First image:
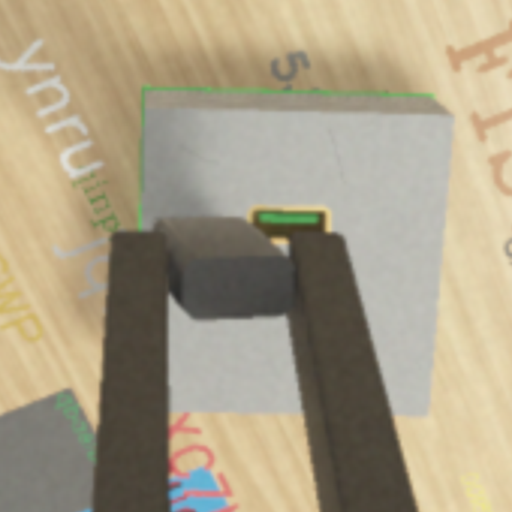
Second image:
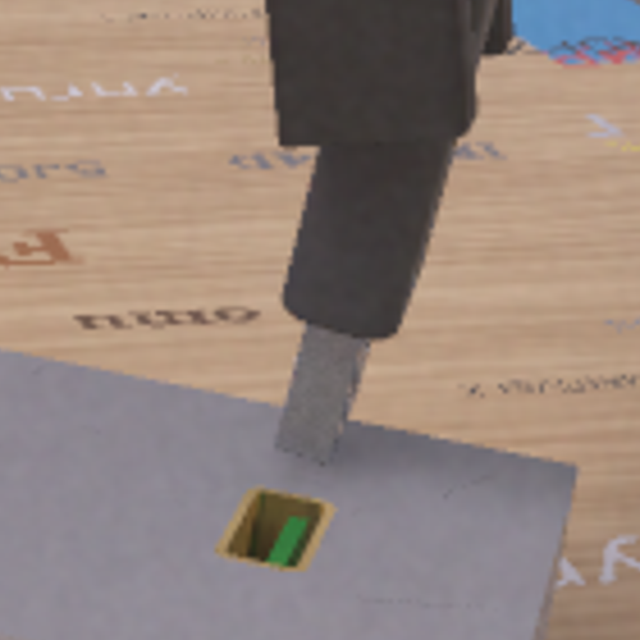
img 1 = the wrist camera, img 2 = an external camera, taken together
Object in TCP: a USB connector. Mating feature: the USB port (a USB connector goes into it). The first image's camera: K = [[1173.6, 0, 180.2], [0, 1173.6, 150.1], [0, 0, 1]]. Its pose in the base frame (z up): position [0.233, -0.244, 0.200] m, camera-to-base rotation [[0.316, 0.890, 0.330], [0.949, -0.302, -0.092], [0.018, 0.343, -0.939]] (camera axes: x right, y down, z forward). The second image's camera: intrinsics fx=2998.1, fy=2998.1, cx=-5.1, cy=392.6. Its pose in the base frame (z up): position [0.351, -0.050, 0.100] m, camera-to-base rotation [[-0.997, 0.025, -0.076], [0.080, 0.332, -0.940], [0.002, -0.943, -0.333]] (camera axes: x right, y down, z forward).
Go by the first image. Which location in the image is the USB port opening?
(289, 225)

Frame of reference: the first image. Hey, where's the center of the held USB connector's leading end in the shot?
(187, 229)

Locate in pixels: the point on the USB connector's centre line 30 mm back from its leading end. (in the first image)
(224, 271)

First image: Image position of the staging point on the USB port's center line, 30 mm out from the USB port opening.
(312, 286)

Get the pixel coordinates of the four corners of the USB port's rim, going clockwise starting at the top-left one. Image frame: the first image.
(252, 209), (327, 210), (325, 240), (250, 239)

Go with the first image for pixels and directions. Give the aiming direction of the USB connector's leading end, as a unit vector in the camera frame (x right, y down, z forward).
[-0.17, -0.13, 0.98]

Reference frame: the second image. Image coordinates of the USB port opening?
(276, 529)

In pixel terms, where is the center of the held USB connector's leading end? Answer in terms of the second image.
(315, 421)

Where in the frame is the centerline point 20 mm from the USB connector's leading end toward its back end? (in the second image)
(376, 194)

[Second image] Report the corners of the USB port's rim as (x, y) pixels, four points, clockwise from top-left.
(257, 490), (327, 505), (296, 569), (223, 554)

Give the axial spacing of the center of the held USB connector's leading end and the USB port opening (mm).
2.1 mm

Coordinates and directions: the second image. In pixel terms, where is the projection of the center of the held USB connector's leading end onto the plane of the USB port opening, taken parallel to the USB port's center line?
(311, 447)

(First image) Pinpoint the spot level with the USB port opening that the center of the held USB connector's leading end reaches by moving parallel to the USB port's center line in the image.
(187, 225)

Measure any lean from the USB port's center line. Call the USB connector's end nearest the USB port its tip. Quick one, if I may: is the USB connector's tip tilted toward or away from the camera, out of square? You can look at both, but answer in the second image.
Away

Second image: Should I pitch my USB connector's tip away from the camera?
No.

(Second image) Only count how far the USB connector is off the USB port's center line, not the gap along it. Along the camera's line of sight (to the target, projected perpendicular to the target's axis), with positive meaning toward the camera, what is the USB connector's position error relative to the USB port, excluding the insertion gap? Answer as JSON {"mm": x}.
{"mm": -17.2}

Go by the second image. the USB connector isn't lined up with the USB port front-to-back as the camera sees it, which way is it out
back, away from the camera

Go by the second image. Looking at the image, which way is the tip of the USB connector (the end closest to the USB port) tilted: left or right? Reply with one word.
left

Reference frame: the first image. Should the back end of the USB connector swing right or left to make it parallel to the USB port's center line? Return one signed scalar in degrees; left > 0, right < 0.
10

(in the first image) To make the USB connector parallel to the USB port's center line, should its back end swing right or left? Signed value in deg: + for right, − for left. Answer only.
-10
